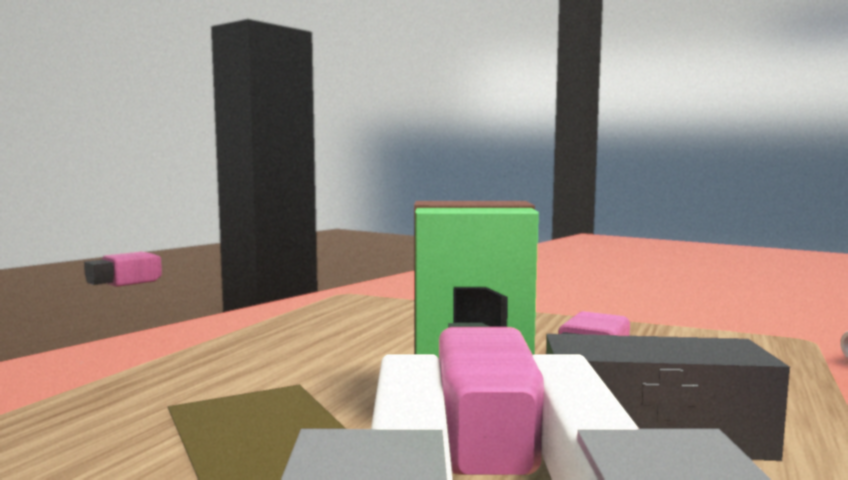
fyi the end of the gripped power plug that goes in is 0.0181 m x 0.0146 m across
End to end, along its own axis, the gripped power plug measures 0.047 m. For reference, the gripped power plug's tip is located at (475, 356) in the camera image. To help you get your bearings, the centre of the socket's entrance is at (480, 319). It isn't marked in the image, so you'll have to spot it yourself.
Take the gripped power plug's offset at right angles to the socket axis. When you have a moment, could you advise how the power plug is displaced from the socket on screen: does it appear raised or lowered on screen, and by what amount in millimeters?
Lowered, 4 mm
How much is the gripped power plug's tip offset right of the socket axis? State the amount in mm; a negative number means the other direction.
-3
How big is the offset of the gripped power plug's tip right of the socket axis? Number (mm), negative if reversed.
-3
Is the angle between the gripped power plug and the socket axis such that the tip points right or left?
left
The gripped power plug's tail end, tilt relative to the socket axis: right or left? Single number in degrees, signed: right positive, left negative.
+1.8
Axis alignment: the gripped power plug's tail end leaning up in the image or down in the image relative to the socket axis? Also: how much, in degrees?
down, 1.5 deg
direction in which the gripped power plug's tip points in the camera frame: [0.00, -0.17, 0.99]
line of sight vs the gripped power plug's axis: 19.3 deg
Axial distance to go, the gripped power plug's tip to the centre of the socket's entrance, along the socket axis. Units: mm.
Hard to tell from nearly end-on: about 22 to 43 mm. A side view would help.
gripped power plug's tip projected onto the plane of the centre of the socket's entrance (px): (470, 330)
